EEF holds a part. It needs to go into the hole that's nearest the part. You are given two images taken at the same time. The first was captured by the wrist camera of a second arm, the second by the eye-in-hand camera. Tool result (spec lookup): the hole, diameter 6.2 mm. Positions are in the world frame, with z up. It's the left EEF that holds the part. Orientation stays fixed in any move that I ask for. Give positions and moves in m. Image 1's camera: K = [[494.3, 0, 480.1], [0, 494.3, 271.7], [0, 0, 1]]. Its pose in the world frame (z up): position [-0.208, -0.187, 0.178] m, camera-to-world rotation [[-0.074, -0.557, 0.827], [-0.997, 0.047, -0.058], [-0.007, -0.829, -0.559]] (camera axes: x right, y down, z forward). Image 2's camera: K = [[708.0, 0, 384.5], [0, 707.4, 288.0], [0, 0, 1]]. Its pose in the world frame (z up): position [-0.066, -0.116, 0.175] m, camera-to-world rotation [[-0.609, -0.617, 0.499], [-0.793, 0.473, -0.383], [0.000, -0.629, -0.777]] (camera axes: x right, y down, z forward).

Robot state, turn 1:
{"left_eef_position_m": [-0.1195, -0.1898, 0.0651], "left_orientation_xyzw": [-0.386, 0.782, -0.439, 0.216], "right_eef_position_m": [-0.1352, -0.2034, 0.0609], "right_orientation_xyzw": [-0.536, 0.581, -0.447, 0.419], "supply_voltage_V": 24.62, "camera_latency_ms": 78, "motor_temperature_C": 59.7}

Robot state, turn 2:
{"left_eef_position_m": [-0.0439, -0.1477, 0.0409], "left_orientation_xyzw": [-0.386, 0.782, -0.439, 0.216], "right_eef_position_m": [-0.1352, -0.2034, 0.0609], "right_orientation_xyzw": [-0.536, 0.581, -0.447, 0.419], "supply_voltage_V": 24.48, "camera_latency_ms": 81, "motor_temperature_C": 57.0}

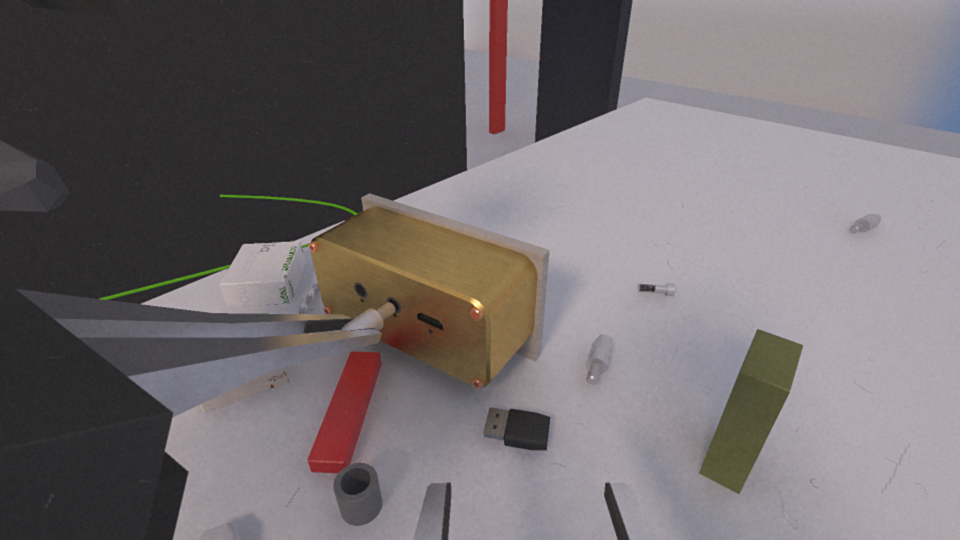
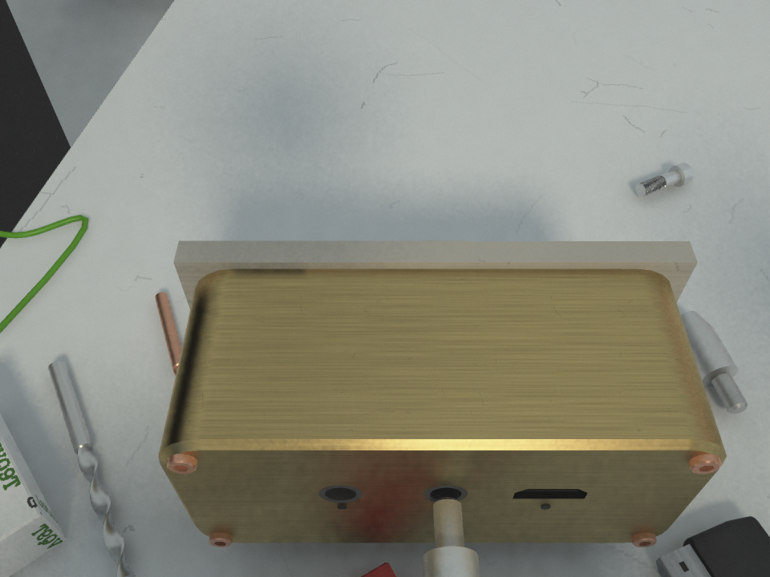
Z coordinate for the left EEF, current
0.0409 m

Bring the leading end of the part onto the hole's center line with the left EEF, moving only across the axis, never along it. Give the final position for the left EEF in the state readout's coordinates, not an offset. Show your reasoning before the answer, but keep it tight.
Now at [-0.0439, -0.1477, 0.0409]
Move by [0.0001, 0.0001, 0.0001]
x: -0.0439 + 0.0001 = -0.0438
y: -0.1477 + 0.0001 = -0.1476
z: 0.0409 + 0.0001 = 0.0410
Final answer: [-0.0438, -0.1476, 0.0410]

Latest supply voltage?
24.48 V
